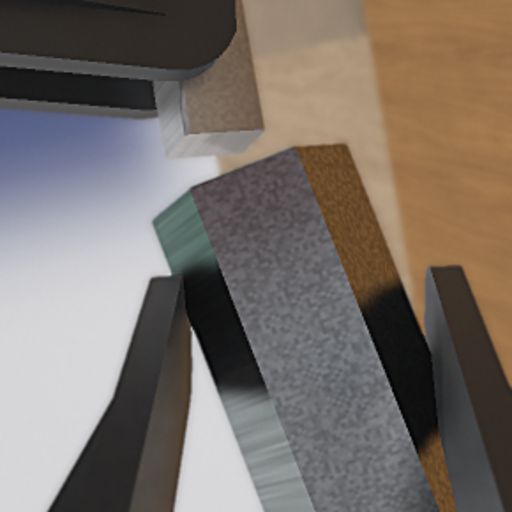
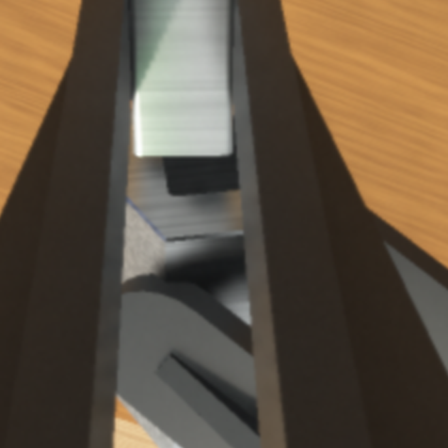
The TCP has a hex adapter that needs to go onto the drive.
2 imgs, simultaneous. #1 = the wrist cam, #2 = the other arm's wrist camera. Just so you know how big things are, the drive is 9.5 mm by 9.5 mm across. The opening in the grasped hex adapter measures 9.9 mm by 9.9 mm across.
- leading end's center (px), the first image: (248, 180)
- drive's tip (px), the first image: (214, 145)
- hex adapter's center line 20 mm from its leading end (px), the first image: (314, 348)
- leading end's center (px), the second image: (211, 154)
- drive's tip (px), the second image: (182, 126)
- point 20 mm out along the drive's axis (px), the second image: (184, 280)
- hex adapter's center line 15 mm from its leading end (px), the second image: (212, 245)
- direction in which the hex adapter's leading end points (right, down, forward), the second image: [-0.03, -0.72, -0.69]
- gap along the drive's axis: 5 mm
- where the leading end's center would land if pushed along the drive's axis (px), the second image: (211, 113)
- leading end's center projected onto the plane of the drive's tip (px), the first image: (240, 135)

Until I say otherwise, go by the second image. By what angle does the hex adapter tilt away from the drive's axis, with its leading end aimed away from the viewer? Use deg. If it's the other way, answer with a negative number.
-12

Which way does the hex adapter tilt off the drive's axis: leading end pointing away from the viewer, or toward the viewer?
toward

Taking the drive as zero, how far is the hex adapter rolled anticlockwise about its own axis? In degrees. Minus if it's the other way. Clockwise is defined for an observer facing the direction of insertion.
-6

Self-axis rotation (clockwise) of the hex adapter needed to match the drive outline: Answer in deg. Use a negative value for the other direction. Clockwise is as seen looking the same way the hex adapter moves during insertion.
-6

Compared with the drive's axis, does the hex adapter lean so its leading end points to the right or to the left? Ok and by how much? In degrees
0°

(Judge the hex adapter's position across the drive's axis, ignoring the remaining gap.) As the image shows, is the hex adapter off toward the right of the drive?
Yes

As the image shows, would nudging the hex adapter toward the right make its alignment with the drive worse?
Yes

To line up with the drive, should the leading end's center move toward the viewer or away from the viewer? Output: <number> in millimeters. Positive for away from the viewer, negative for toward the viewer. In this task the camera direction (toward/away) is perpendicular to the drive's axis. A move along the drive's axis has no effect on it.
-2

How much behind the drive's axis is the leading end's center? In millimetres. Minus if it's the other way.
2

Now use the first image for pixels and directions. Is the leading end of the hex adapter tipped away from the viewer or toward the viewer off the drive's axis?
toward

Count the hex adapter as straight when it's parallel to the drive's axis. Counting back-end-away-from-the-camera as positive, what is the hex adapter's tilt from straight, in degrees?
4 degrees
